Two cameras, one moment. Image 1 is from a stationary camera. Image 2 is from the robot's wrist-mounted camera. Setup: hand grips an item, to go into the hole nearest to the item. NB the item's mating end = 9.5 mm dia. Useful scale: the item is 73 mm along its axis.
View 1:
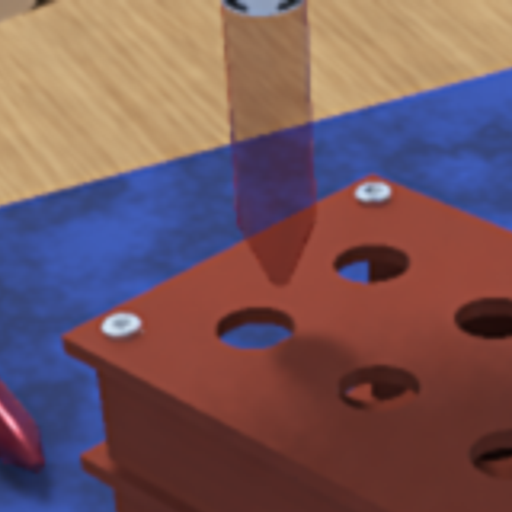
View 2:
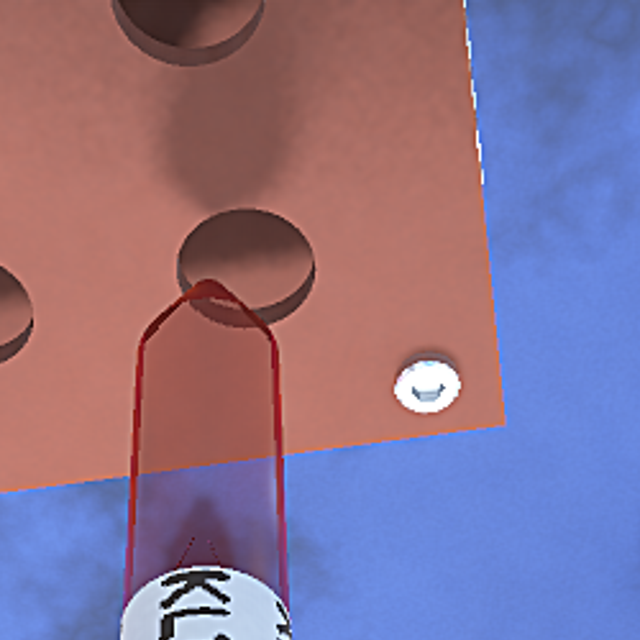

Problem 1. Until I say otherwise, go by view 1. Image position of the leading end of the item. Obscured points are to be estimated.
(279, 281)
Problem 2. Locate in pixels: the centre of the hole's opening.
(255, 327)
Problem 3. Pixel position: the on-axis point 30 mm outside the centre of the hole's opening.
(237, 97)
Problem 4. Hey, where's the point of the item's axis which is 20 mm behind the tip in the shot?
(271, 131)
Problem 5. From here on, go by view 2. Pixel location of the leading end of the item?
(208, 293)
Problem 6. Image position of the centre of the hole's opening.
(245, 270)
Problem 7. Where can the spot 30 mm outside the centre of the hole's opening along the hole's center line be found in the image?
(234, 546)
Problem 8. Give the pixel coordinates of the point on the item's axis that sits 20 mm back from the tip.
(207, 463)
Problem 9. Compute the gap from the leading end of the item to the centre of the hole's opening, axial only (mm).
6.8
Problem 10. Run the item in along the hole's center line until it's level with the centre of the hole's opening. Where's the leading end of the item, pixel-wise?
(211, 239)
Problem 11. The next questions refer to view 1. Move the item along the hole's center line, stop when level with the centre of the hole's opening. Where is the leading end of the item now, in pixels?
(283, 329)
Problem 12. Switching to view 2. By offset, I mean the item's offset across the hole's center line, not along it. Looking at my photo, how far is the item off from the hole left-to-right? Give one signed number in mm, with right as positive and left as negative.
-2.6 mm
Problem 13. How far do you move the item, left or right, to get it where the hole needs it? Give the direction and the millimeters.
2.6 mm right
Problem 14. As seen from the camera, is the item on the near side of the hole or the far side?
near
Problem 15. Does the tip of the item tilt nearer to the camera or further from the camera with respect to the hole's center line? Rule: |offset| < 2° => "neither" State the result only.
further
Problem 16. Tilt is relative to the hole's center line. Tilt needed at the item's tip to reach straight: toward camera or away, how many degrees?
Toward, 3.7°
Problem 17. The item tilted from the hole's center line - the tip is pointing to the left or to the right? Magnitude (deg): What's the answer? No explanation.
1.6° left
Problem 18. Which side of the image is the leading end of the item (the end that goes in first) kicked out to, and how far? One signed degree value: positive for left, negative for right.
1.6°
